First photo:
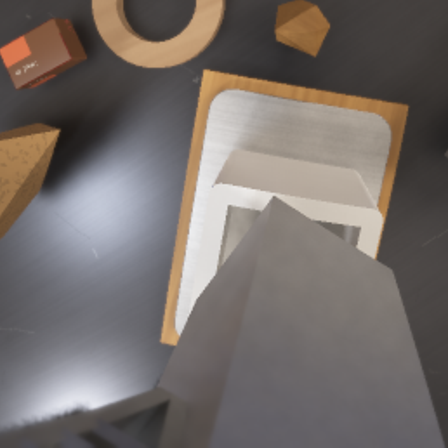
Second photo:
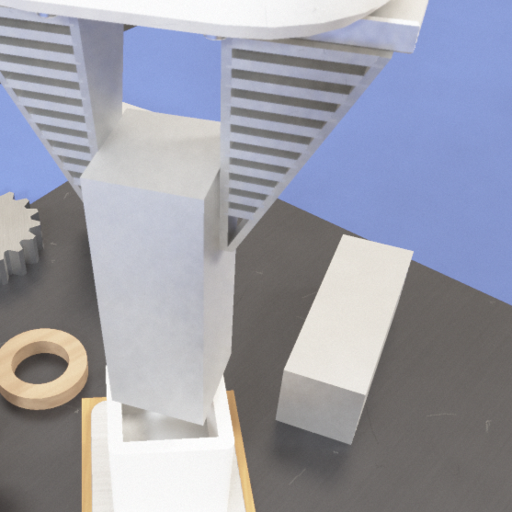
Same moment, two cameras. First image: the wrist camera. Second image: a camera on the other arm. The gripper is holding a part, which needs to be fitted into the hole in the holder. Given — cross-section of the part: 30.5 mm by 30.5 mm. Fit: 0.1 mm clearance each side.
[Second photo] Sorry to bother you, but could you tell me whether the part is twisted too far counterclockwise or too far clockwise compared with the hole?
Clockwise
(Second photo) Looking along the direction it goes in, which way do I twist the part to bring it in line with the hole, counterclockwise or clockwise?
Twist it 24° counterclockwise.
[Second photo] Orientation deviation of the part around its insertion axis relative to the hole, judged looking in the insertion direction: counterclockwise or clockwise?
clockwise
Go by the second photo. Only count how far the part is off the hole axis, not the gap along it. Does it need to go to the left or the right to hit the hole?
left
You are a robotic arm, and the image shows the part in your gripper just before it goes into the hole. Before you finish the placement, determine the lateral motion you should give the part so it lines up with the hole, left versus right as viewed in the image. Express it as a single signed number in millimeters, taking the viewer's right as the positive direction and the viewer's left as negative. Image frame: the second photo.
-2 mm
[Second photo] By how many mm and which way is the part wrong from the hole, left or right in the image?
2 mm right
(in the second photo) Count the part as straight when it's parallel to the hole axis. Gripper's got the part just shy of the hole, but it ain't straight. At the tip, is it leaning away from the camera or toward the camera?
Away
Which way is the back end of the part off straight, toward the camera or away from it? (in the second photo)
Toward the camera, by 2°.
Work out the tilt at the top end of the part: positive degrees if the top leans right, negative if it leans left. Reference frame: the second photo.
-2°
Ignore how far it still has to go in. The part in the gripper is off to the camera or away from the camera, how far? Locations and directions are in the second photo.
Away from the camera, 2 mm.
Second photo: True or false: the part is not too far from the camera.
False
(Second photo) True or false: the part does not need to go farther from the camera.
True
